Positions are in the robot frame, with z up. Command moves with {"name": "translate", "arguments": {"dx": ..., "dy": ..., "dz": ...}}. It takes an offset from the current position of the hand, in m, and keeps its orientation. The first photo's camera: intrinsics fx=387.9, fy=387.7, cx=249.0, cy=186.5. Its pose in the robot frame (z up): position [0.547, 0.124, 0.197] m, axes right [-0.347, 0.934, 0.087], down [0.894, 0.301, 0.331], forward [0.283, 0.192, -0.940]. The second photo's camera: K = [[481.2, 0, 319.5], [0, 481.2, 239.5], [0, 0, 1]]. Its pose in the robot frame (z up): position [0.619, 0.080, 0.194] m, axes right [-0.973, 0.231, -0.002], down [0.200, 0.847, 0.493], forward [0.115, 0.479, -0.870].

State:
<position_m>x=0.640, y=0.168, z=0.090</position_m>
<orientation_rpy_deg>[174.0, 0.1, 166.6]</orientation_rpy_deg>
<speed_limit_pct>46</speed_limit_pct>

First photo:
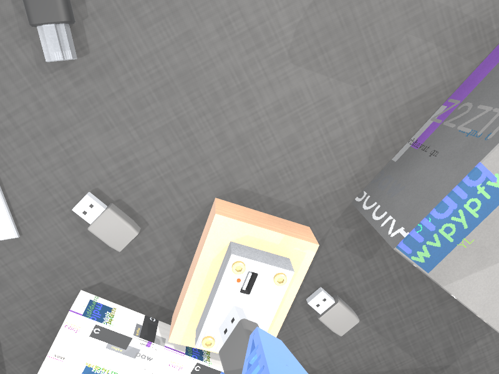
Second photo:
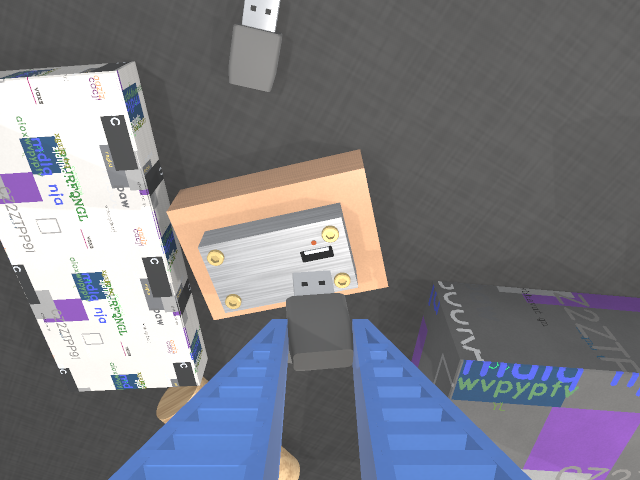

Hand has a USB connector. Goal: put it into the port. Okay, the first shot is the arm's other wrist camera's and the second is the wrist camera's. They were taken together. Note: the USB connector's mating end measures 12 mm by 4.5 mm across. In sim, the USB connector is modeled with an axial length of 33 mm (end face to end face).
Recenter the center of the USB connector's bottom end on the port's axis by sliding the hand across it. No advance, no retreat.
{"name": "translate", "arguments": {"dx": 0.001, "dy": 0.011, "dz": 0.000}}
